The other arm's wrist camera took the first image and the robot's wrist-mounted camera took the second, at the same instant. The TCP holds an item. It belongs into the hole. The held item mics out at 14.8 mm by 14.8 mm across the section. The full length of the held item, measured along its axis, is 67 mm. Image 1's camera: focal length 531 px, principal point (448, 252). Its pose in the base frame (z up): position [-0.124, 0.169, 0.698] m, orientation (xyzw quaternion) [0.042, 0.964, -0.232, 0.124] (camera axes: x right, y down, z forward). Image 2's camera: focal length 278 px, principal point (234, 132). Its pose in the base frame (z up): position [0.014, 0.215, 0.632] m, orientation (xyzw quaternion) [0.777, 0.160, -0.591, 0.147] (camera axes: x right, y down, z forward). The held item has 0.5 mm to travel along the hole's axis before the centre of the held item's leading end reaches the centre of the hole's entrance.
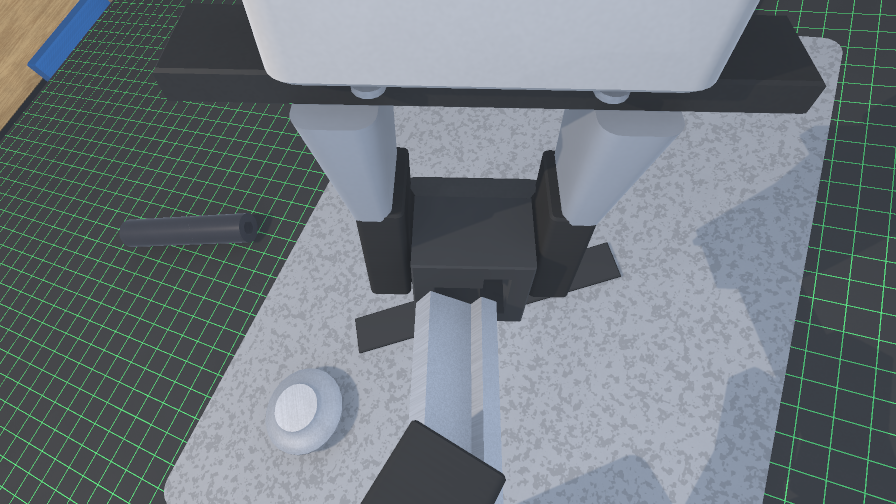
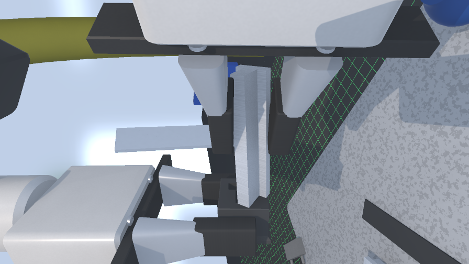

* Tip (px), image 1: (451, 306)
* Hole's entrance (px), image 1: (470, 297)
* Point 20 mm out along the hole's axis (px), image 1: (471, 384)
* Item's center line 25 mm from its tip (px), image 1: (449, 414)
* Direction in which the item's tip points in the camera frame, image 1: [0.02, -0.82, 0.57]
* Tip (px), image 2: (250, 197)
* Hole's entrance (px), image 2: (243, 192)
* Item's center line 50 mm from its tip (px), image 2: (247, 108)
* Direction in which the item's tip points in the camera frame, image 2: [0.05, 0.89, 0.46]
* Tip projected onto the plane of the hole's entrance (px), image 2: (250, 197)
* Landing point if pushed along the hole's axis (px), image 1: (451, 304)
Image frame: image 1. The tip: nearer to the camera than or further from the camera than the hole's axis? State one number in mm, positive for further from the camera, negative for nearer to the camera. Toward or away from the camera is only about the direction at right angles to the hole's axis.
3.6
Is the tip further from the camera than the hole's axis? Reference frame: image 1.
Yes
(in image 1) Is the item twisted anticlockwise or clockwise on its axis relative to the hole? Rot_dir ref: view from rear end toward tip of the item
Clockwise
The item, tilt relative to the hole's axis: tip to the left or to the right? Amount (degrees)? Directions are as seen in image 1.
0 degrees
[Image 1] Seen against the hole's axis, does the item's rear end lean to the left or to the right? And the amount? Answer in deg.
0 degrees
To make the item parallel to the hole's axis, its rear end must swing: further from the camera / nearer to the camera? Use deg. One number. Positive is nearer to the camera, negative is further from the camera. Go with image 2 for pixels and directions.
0
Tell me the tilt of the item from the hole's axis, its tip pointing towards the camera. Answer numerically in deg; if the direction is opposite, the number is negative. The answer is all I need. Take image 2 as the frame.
0
